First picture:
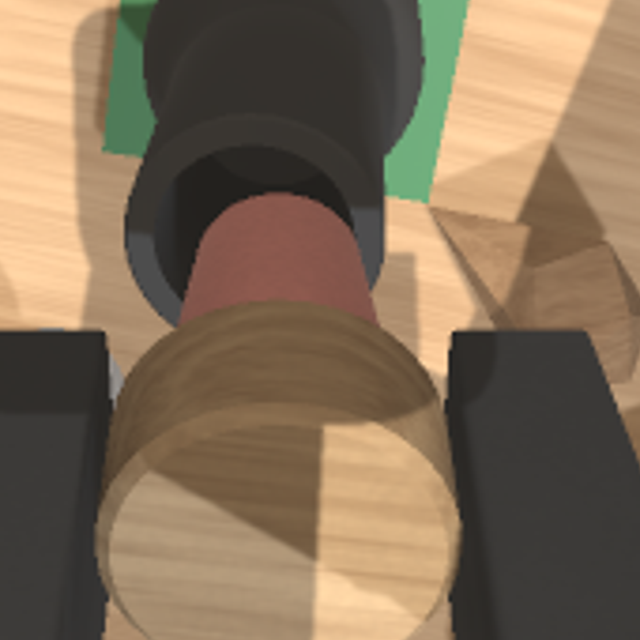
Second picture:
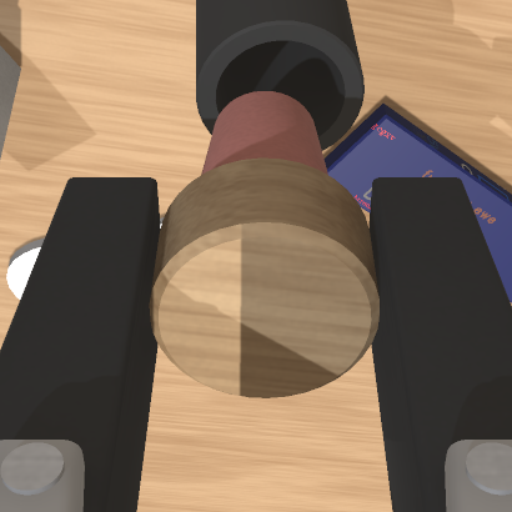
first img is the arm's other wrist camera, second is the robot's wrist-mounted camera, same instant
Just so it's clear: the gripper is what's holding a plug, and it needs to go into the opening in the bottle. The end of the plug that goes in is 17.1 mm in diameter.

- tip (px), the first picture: (278, 266)
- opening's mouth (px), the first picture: (253, 240)
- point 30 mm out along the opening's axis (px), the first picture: (226, 405)
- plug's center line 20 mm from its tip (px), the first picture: (278, 404)
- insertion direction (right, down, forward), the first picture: [0.05, -0.51, 0.86]
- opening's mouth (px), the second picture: (280, 97)
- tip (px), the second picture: (264, 137)
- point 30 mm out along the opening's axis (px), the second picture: (296, 244)
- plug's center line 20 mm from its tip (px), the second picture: (264, 224)
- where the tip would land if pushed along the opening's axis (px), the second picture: (261, 103)
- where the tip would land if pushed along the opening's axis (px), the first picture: (283, 230)
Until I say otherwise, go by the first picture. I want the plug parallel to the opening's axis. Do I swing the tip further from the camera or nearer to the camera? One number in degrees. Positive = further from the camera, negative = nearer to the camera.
6
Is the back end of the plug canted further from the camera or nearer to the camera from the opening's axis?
further
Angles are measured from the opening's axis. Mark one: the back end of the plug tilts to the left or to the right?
right
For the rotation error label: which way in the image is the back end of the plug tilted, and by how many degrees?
Right, 4°
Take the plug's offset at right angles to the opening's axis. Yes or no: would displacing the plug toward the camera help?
No
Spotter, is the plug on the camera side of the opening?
Yes
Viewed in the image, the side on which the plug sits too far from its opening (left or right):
Right
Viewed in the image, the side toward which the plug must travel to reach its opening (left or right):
Left
